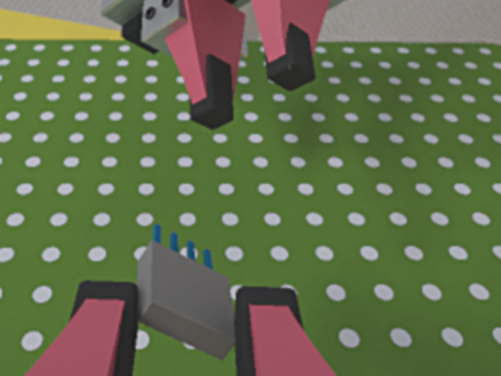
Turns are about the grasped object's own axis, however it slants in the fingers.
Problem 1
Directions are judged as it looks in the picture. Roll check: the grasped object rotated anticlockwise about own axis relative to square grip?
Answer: No
